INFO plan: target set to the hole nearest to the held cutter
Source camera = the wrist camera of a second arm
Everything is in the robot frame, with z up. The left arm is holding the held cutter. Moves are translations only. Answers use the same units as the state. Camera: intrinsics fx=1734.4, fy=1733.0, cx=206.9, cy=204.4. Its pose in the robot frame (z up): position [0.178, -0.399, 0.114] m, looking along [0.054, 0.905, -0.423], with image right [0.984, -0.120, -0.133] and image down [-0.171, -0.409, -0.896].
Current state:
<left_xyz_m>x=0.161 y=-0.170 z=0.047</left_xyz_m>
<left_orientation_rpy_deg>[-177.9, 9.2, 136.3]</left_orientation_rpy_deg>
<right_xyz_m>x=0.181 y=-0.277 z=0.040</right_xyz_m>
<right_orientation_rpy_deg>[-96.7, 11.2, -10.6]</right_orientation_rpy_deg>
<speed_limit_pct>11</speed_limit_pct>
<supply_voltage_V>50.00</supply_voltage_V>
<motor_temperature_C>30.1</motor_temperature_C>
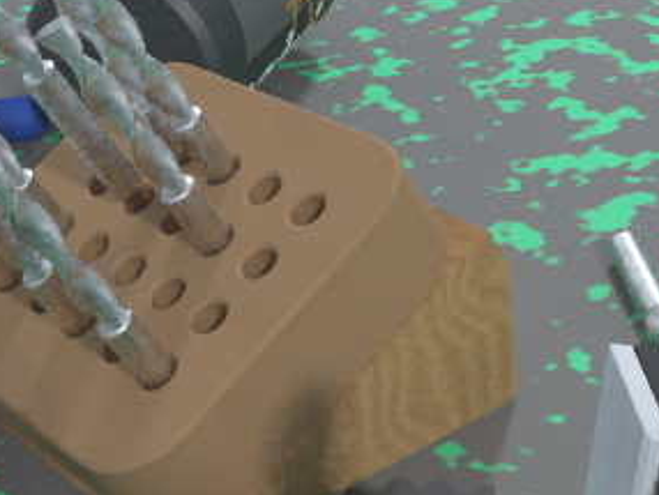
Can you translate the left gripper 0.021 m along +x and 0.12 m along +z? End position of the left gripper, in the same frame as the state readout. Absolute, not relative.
x=0.182 y=-0.170 z=0.167

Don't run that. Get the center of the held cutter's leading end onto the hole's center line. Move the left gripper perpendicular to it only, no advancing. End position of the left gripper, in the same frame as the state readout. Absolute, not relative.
x=0.161 y=-0.170 z=0.047
